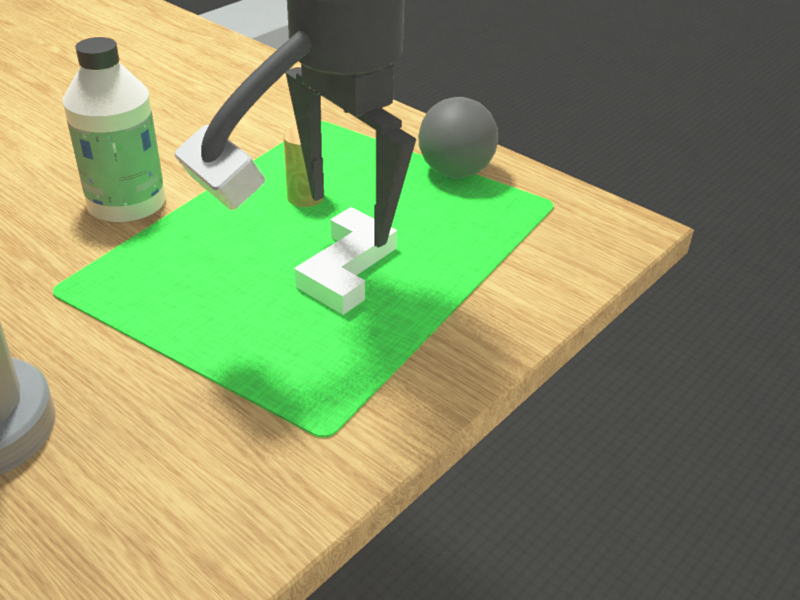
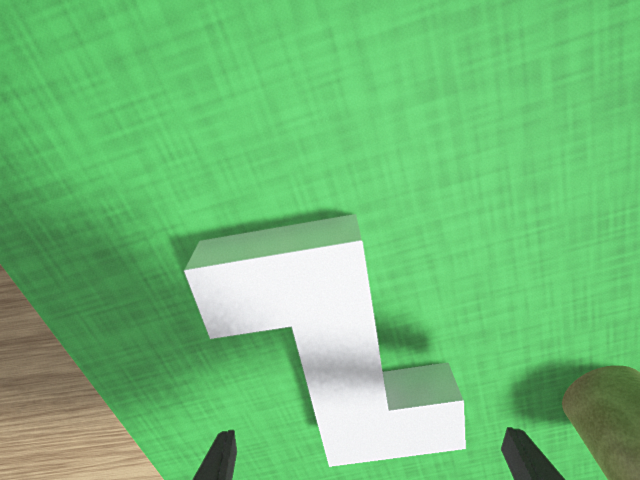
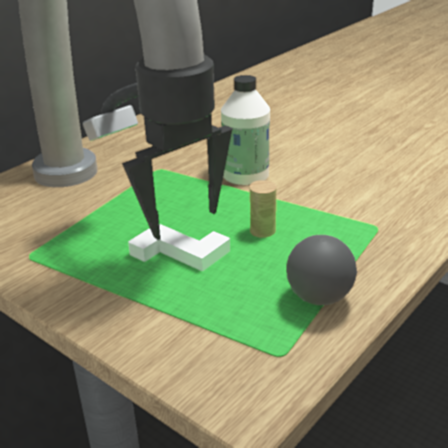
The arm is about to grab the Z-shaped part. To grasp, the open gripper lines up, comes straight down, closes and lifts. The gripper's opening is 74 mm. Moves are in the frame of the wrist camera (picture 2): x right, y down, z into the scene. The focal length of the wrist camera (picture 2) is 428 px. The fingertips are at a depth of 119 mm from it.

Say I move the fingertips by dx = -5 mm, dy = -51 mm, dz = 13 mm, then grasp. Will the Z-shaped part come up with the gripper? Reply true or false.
false

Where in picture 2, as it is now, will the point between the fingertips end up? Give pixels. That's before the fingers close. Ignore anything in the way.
(348, 253)

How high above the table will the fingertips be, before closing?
2 mm

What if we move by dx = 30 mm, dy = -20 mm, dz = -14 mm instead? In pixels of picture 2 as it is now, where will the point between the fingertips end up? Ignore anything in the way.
(498, 383)

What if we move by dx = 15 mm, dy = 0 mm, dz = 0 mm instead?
(423, 439)
